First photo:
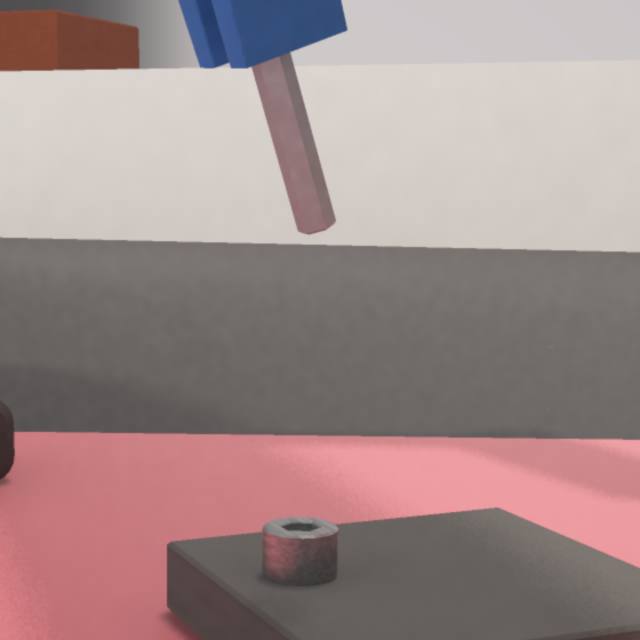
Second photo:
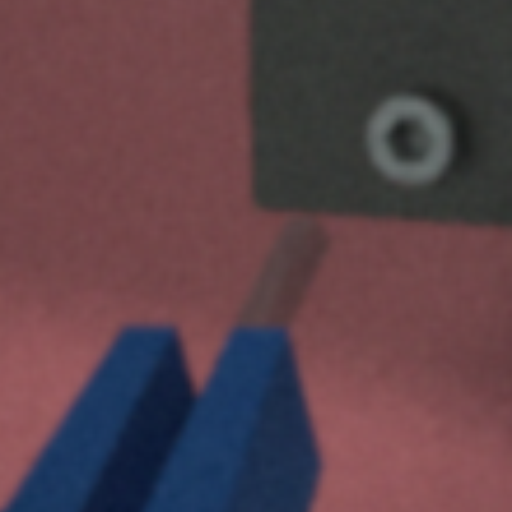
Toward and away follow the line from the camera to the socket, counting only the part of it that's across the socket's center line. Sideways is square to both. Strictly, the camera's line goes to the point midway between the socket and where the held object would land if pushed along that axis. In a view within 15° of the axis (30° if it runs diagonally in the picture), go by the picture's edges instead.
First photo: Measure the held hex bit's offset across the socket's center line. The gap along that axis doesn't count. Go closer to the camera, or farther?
Farther.
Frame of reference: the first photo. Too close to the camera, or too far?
Too close.
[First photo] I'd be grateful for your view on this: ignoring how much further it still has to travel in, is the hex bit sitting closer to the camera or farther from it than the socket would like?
closer
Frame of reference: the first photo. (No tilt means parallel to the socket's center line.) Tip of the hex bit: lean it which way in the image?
Left
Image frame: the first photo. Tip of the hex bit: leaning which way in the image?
Right
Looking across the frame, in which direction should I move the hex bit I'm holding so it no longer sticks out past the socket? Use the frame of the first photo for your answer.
To the left.
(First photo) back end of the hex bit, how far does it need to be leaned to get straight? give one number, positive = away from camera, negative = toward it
+11.9°
